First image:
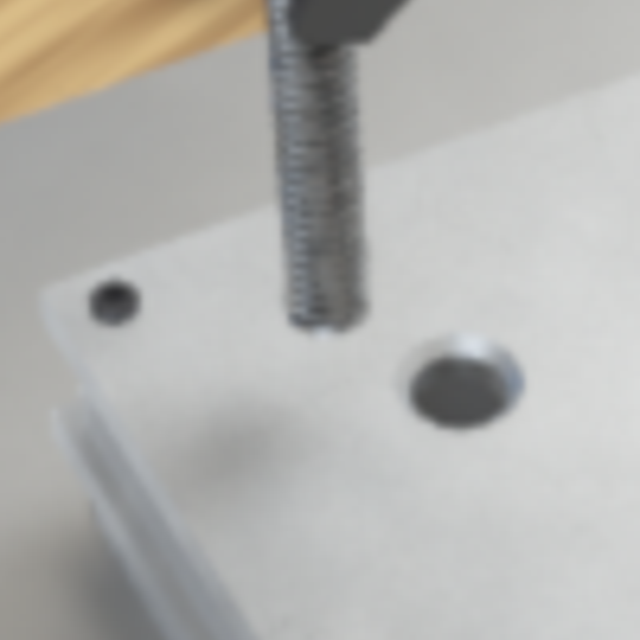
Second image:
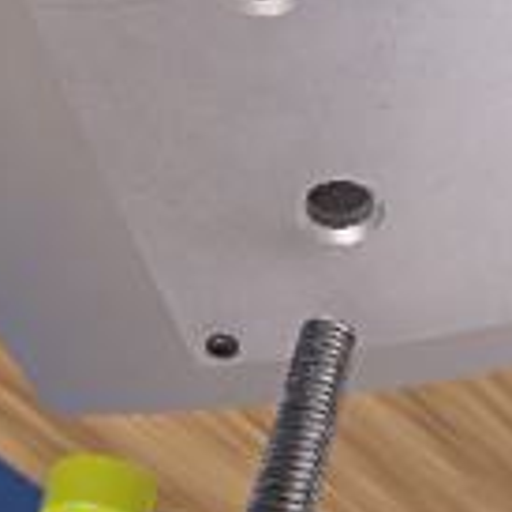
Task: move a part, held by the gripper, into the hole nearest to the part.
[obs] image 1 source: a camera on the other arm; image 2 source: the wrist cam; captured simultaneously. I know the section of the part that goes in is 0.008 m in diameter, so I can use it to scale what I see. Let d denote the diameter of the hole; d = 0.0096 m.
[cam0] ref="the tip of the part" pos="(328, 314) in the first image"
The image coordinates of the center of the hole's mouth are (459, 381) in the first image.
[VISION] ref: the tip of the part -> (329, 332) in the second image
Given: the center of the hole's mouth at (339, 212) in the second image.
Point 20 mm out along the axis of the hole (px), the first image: (464, 234)
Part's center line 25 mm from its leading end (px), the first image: (315, 87)
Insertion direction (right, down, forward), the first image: [0.01, 0.63, 0.78]
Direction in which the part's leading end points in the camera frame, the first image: [0.05, 0.75, 0.66]
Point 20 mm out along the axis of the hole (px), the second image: (338, 323)
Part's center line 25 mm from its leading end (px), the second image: (288, 482)
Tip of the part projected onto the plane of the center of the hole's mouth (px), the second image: (330, 272)
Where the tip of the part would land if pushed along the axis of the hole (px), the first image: (329, 396)
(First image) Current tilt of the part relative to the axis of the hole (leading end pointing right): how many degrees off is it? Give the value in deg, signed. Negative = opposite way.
3
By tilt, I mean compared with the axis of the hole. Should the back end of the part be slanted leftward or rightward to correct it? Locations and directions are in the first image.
It should be slanted rightward.
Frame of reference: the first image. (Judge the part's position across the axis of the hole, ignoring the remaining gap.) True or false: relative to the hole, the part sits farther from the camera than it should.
False
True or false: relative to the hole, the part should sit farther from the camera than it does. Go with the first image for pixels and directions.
True
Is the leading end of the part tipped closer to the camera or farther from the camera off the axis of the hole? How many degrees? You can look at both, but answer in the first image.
Closer, 10°
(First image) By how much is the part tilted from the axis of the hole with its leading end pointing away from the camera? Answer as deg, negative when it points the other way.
-10
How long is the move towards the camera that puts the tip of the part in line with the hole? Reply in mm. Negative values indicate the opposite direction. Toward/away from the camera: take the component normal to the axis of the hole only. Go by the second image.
12.5
